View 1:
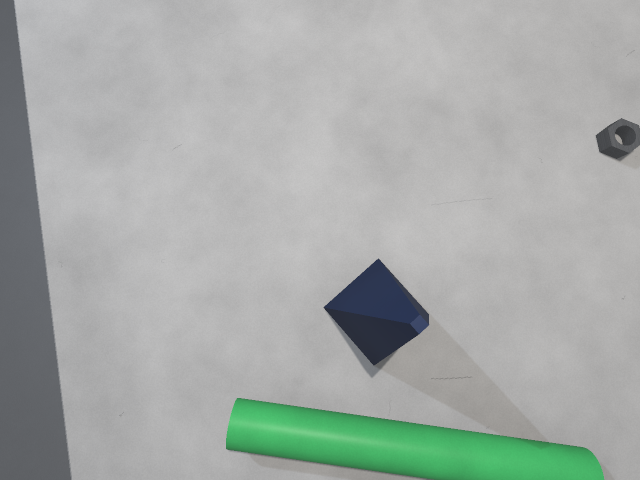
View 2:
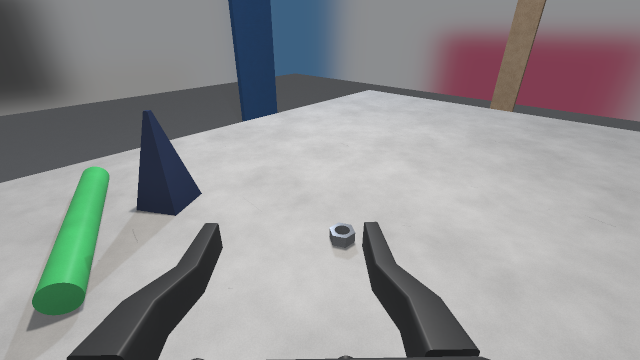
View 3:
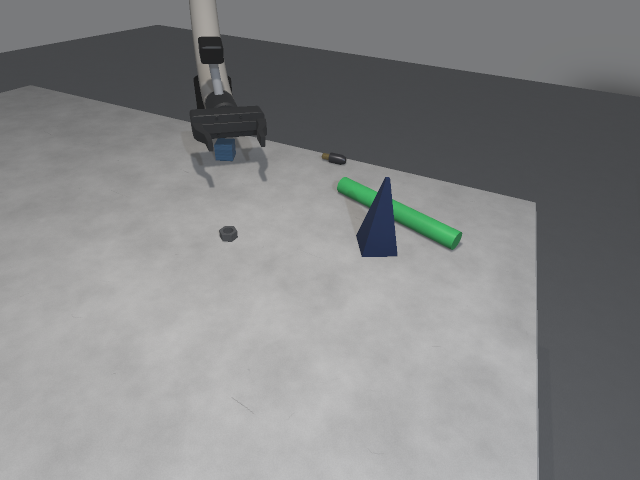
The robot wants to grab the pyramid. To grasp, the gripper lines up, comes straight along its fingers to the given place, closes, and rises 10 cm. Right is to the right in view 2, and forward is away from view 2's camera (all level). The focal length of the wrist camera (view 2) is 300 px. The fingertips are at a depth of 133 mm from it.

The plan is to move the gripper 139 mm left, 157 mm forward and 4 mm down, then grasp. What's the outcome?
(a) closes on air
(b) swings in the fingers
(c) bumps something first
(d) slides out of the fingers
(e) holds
e

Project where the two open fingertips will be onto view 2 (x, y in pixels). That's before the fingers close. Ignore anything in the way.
(119, 132) and (189, 131)

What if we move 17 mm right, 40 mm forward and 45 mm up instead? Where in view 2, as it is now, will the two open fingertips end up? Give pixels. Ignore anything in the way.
(265, 112) and (393, 112)

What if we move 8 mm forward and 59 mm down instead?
(240, 313) and (353, 311)

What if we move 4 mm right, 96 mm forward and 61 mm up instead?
(258, 64) and (357, 64)
